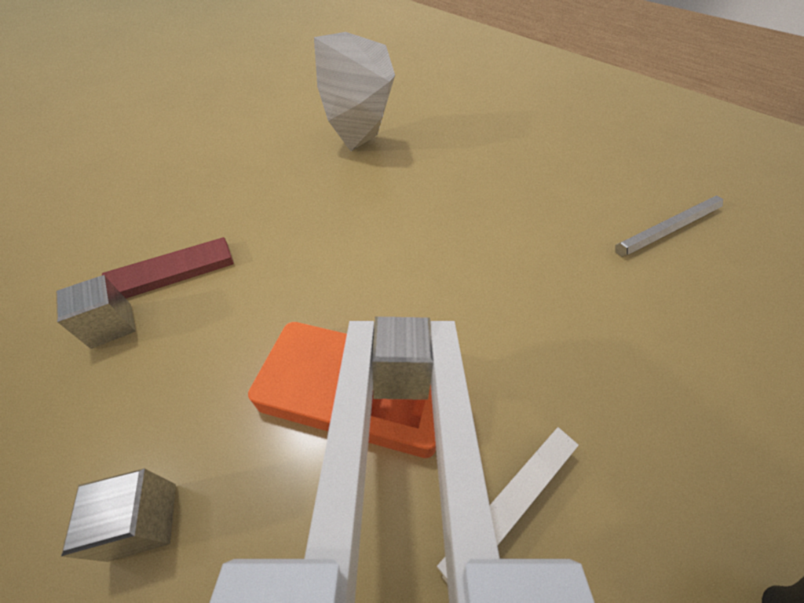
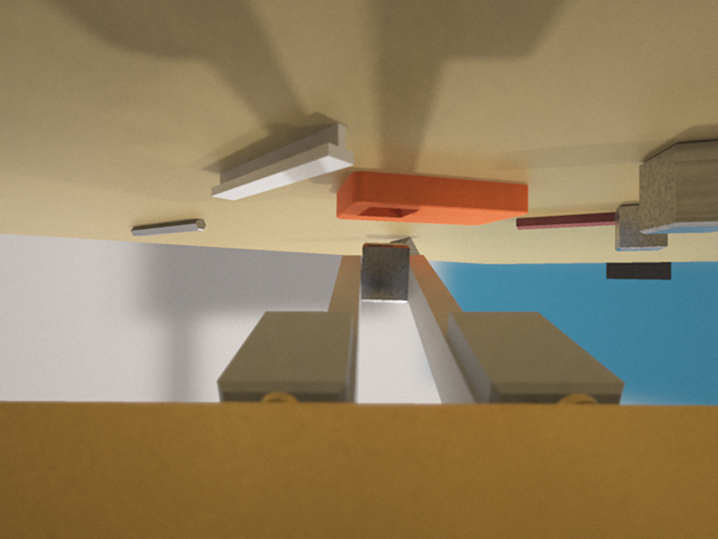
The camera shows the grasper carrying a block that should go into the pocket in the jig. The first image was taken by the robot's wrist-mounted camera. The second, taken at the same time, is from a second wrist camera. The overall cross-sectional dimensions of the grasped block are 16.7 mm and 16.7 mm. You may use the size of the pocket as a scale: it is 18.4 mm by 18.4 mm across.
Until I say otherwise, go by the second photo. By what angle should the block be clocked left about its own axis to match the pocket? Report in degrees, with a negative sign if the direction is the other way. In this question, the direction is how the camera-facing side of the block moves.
-15

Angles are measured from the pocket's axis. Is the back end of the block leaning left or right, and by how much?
Left, 2°

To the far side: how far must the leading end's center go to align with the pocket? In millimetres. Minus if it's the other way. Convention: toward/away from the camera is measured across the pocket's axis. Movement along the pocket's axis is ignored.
-1

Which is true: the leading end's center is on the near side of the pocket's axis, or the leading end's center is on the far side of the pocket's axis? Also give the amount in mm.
1 mm to the far side

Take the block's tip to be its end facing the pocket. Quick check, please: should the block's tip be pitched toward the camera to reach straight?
No

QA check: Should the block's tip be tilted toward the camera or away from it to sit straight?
The tip should be tilted 7° away from the camera.

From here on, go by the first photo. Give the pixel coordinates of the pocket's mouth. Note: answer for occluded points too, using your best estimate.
(398, 396)

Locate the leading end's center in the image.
(400, 377)

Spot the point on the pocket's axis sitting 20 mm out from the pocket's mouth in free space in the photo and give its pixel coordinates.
(398, 368)

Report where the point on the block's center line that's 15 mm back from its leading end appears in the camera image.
(402, 348)

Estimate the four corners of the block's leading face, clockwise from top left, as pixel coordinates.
(378, 359), (422, 359), (424, 398), (376, 397)

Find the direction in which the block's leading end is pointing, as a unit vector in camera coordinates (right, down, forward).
[-0.03, 0.72, 0.70]

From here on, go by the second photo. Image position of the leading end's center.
(384, 243)

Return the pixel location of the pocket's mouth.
(386, 212)

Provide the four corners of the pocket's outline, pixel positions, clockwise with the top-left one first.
(357, 215), (369, 206), (420, 209), (401, 218)

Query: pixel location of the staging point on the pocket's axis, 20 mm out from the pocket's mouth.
(386, 266)

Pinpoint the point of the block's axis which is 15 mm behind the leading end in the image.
(383, 283)

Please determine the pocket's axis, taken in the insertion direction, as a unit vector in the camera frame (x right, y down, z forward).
[0.01, -1.00, 0.01]

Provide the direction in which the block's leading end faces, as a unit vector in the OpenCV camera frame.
[0.03, -0.99, -0.12]

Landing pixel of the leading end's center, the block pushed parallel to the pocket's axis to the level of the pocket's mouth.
(385, 213)

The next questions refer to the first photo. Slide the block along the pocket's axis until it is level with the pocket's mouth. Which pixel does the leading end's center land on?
(400, 392)
